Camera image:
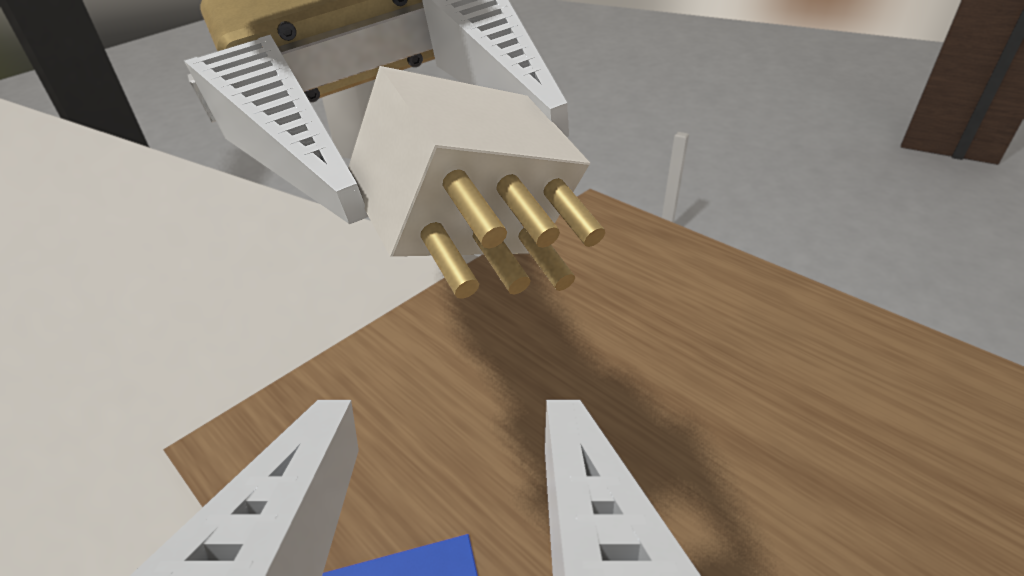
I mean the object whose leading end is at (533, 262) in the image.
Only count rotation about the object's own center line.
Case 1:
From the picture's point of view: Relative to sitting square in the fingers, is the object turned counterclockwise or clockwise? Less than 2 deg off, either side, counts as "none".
clockwise
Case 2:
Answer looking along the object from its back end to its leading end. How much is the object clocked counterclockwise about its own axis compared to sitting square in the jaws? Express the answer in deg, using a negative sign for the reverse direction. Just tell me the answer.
30
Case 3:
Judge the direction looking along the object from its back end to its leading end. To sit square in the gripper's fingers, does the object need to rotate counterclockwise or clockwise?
clockwise
